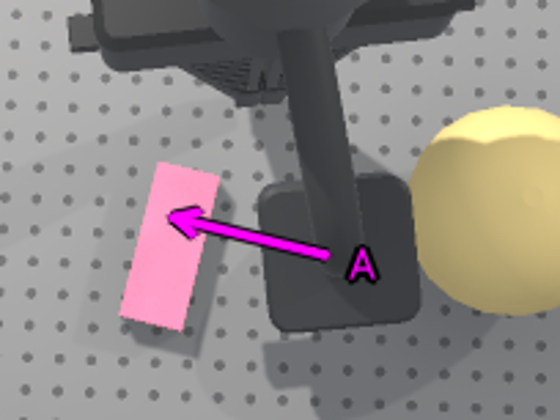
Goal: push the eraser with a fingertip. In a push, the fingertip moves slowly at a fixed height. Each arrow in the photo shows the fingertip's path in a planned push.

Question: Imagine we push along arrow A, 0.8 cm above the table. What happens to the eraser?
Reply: It slides, and turns counterclockwise by about 35° (seen from above).

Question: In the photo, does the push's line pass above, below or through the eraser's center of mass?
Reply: Above it

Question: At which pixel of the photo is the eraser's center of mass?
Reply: (170, 247)

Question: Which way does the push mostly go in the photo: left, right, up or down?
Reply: left

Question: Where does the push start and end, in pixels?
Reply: From (325, 255) to (173, 217)
